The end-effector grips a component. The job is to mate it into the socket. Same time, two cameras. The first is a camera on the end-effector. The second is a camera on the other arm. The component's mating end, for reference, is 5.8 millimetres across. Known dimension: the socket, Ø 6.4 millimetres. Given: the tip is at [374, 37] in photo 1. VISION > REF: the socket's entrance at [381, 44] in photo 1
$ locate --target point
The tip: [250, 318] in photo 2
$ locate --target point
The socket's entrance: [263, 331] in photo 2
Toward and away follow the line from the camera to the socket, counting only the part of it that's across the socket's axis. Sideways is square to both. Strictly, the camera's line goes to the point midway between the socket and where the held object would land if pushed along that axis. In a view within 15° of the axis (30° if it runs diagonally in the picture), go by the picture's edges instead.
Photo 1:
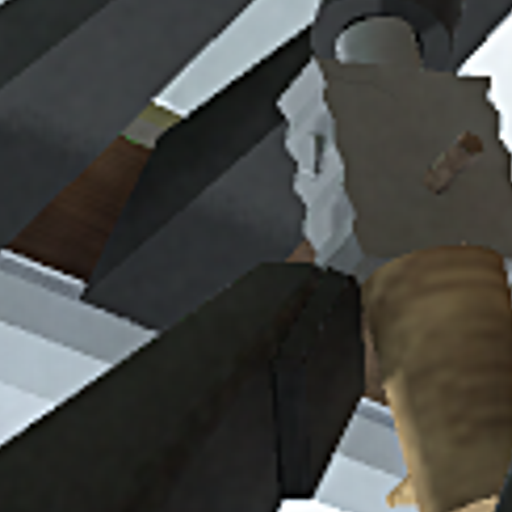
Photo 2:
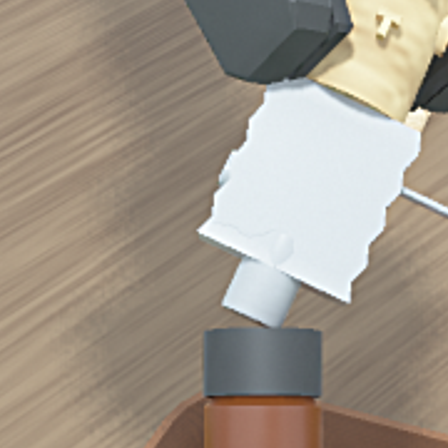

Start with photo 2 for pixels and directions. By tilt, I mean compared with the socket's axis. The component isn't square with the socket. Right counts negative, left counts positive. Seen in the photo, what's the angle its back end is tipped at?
-25°
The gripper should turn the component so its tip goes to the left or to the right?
So the tip goes to the right.
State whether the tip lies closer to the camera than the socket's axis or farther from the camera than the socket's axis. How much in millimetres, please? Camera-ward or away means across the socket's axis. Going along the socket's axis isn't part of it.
Farther, 1.5 mm
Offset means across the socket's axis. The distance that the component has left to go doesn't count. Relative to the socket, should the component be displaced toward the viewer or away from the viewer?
Toward the viewer
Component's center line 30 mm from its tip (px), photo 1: [461, 394]
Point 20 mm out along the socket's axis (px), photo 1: [326, 240]
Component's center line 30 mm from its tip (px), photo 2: [391, 13]
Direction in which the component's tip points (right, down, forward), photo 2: [-0.42, 0.91, 0.04]
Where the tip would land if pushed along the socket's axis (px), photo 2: [250, 333]
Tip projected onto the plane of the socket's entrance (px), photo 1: [377, 26]
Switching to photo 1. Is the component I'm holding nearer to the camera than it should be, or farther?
It's nearer than it should be.
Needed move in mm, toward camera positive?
-1.8 mm
